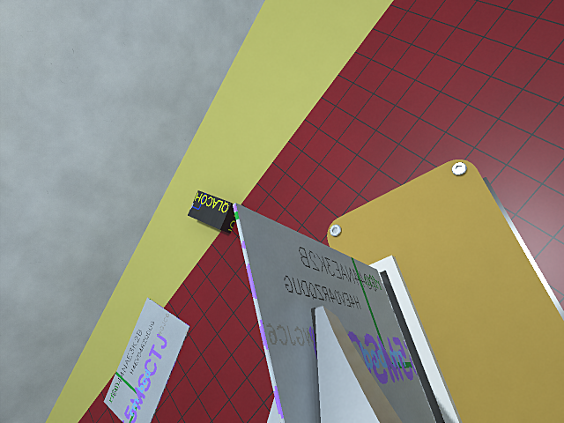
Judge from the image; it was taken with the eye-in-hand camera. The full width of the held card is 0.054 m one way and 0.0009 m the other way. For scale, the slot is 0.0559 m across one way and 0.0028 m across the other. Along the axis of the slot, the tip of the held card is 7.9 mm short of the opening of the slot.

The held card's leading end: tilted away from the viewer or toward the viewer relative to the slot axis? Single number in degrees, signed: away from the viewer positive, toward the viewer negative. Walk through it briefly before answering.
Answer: If it were straight, the held card would be seen about 17° from end-on
It's seen about 17° from end-on
Its tail end leans 17 - 17 = 0°
=> 0
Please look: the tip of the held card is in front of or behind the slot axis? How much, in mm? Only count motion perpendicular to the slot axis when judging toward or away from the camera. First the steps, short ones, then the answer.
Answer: Leading end at (402, 340), slot at (409, 341)
Gap along the axis ≈ 7.9 mm
Pushed straight in, it lands at (409, 341)
Its miss has a component of 0.5 px toward the viewer
Scale that way ≈ 2.75 px/mm
Offset = 0.5 / 2.75 = 0.2 mm
=> In front, 0.2 mm
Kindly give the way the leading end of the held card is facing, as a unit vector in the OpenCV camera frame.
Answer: [0.54, 0.28, 0.79]
